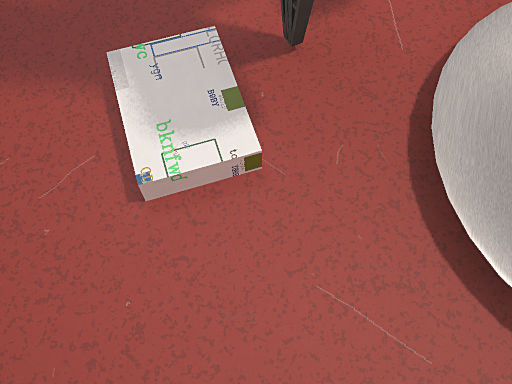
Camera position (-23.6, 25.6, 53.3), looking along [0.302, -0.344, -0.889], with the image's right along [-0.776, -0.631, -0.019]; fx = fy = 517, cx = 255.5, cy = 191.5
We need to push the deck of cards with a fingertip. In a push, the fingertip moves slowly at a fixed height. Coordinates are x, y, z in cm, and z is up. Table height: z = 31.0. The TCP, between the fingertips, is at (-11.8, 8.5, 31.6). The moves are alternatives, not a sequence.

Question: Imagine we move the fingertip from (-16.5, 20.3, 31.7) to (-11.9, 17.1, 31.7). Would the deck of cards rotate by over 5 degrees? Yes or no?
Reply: No

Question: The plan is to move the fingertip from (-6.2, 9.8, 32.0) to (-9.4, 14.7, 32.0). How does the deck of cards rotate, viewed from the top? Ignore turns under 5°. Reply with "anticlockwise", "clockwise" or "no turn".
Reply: no turn

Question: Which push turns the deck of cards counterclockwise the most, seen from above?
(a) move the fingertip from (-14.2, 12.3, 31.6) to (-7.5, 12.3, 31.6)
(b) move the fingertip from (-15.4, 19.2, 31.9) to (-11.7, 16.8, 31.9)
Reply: (a)

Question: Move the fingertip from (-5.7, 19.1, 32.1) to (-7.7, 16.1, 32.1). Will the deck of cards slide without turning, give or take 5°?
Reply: No.

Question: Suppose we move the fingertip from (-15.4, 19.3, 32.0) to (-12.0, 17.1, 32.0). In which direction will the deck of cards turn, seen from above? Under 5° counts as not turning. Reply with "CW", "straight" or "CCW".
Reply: straight

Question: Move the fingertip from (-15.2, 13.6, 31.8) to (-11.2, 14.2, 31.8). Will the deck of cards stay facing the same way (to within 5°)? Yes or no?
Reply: No
